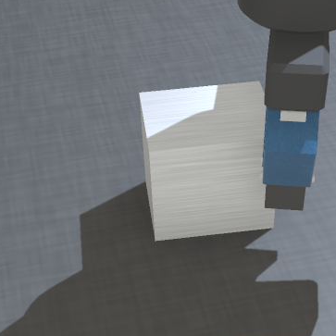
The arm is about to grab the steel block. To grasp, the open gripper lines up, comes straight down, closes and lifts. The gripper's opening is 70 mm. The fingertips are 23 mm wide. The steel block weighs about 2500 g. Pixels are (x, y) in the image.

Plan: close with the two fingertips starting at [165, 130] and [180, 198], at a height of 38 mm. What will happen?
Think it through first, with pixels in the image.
Way in: clear.
The fingers overlap it by 33 mm from their tips.
Width at the pads: 60 mm
Once gripped, the pads press on it head-on.
Weight: about 2500 g
Center of mass: [207, 161], 22 mm horizontally from the middle of where it's gripped
That's more twist than the pads can resist.
Answer: It swings in the fingers, since they grip too far from its center of mass.
